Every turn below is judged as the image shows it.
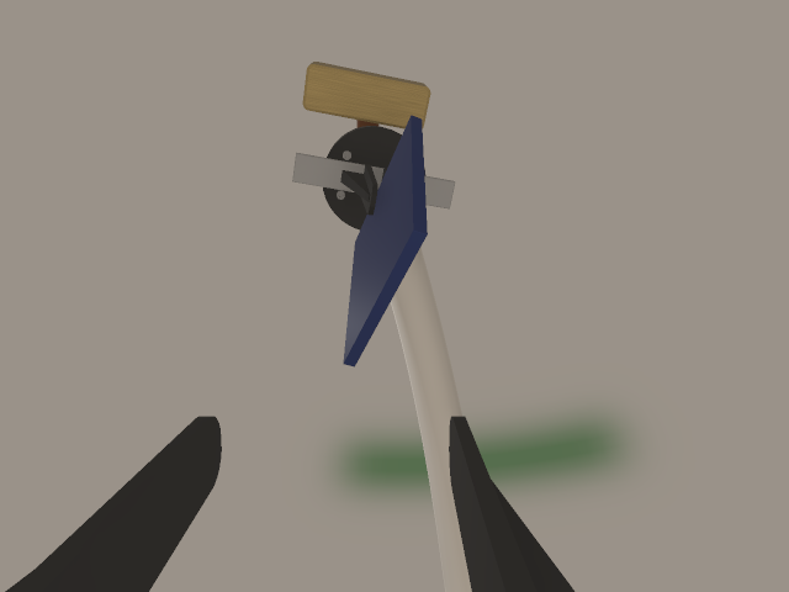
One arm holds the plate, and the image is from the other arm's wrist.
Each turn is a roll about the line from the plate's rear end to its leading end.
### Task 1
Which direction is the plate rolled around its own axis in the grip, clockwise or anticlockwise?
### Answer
Clockwise
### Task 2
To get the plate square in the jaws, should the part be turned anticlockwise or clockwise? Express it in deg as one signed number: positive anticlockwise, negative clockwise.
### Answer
10
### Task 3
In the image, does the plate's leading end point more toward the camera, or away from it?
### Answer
Toward
